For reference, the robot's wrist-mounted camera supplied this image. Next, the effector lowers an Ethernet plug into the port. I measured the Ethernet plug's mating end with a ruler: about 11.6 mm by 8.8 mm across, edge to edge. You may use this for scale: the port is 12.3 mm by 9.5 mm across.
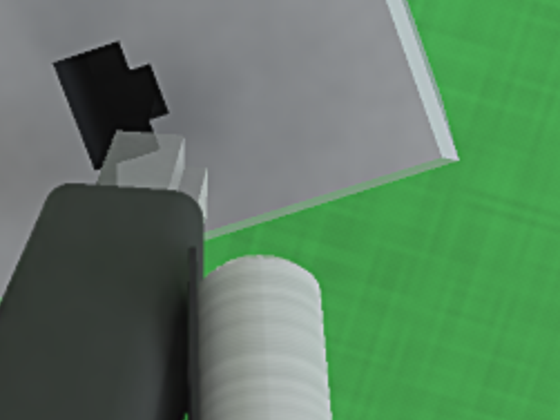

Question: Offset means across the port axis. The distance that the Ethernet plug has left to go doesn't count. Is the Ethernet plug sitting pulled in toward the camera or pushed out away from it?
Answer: Pushed out away from the camera, 3.2 mm.
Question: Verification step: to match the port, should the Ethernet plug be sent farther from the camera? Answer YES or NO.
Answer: NO
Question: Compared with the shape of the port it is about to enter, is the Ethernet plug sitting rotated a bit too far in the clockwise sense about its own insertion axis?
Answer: Yes
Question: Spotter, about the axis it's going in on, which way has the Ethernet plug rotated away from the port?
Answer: Clockwise
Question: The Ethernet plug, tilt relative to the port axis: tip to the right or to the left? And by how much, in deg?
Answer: Right, 2°
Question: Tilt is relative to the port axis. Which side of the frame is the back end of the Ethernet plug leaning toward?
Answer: Left
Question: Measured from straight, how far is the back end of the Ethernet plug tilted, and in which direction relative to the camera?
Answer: 7°, away from the camera
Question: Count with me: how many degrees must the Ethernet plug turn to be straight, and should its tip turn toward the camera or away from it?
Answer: 7 degrees, away from the camera.
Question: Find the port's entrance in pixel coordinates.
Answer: (106, 106)
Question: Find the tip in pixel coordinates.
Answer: (151, 186)
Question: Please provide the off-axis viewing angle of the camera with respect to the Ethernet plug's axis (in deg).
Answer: 29°
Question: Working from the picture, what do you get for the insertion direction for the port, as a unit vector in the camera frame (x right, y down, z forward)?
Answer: [0.08, -0.18, 0.98]
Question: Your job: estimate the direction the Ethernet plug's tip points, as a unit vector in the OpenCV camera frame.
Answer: [0.15, -0.28, 0.95]
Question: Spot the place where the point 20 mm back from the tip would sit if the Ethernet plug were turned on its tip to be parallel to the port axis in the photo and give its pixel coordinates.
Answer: (131, 275)
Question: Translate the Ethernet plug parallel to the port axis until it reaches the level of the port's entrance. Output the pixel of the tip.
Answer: (158, 152)
